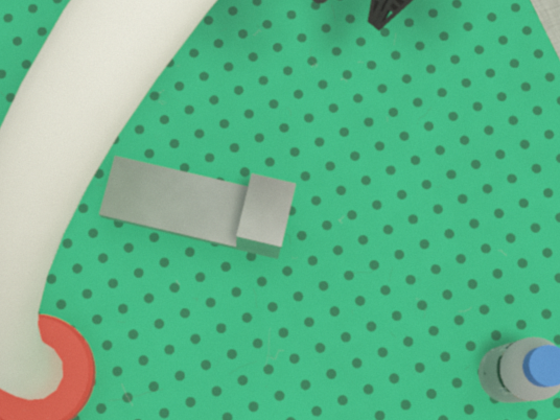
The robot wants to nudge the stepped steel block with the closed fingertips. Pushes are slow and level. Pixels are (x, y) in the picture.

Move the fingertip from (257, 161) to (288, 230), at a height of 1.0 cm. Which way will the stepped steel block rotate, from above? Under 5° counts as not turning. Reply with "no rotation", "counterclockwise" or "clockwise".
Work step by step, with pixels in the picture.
In the picture, it goes mostly down.
The center of mass is at (227, 211).
The push's line passes right of the center of mass.
Pushing down, right of the center of mass, turns it clockwise.
Answer: clockwise
